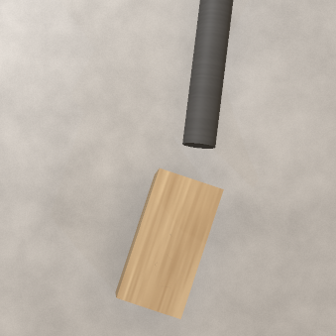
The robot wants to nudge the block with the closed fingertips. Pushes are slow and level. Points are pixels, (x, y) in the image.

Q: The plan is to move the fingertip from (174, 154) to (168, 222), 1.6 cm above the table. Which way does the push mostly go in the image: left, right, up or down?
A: down

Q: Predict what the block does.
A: It slides along with almost no turn.
